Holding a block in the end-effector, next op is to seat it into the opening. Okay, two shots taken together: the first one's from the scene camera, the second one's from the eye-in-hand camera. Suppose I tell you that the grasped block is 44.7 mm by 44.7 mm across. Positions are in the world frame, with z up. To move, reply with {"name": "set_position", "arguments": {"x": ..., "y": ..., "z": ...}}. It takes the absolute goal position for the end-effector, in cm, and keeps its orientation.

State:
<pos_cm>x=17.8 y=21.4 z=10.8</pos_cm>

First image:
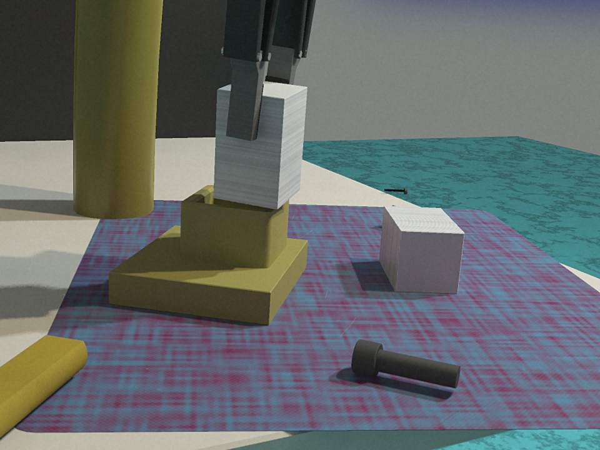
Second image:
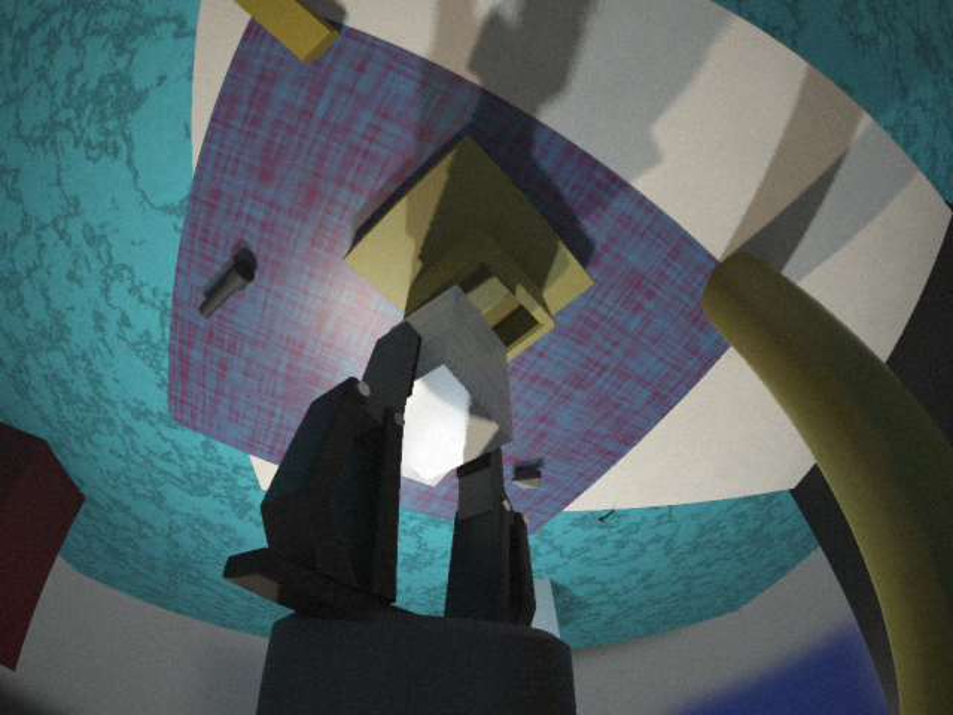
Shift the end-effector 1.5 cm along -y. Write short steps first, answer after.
Now at x=17.8 y=21.4 z=10.8
Move by x=0.0 y=-1.5 z=0.0
x: 17.8 + 0.0 = 17.8
y: 21.4 - 1.5 = 19.9
z: 10.8 + 0.0 = 10.8
Answer: {"name": "set_position", "arguments": {"x": 17.8, "y": 19.9, "z": 10.8}}
